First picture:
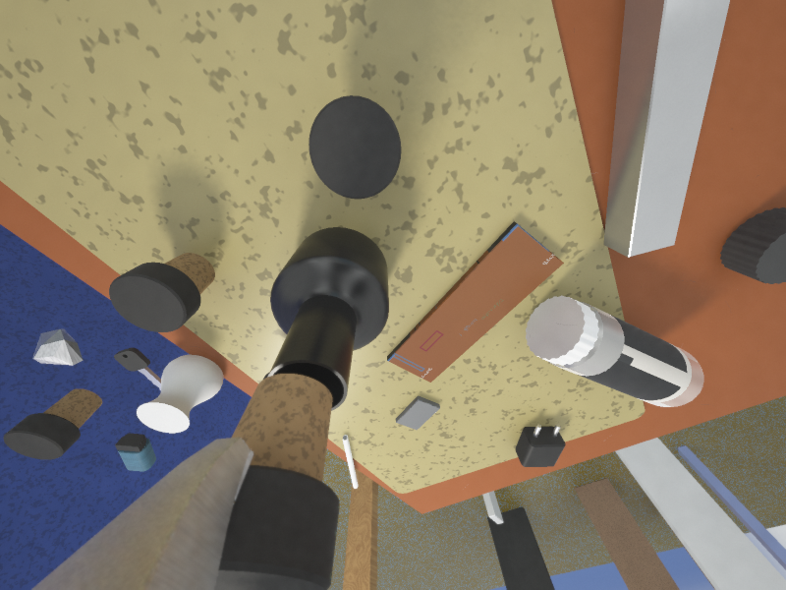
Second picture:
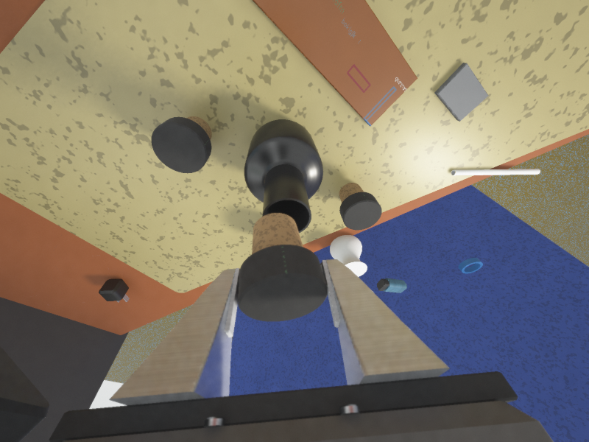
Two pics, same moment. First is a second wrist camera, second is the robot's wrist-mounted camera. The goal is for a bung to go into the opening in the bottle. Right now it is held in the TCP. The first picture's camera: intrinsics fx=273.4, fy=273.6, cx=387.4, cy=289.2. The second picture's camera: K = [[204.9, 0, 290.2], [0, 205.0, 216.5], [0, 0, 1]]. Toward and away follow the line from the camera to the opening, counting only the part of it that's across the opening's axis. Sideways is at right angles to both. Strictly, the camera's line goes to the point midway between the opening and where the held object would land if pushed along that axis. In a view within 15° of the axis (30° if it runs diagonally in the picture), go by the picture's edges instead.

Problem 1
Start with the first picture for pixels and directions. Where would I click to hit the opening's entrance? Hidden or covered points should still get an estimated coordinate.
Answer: x=307, y=389

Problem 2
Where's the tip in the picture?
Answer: x=294, y=397

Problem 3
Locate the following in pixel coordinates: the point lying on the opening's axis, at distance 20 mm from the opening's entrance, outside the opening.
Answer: x=292, y=439

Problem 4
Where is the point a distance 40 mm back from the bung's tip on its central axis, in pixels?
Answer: x=246, y=558

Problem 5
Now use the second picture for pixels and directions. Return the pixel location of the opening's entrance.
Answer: x=287, y=218

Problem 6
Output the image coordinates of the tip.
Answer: x=275, y=229

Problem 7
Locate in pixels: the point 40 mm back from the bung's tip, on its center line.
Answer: x=283, y=291

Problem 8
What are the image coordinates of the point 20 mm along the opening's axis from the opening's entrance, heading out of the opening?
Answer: x=288, y=241

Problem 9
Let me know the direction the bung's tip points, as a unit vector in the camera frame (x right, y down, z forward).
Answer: [-0.15, -0.64, 0.75]

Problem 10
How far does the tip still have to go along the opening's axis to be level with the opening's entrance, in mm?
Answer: 9.5 mm

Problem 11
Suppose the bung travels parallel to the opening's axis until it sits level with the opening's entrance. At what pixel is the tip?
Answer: x=275, y=219

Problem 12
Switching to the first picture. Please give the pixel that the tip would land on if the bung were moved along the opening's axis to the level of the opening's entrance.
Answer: x=301, y=375

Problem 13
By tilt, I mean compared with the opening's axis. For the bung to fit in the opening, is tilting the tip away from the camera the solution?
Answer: Yes

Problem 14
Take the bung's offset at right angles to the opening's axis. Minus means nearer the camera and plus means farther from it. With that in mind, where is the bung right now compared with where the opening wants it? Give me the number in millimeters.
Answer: -6.6 mm

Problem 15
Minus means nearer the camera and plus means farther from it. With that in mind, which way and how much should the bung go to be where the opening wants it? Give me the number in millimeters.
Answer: +6.6 mm

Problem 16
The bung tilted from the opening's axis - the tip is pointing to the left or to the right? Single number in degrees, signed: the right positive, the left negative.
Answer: -1

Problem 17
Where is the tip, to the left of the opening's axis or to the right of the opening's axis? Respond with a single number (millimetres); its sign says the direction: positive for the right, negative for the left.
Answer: -3.4

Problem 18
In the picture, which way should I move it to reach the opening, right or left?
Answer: right
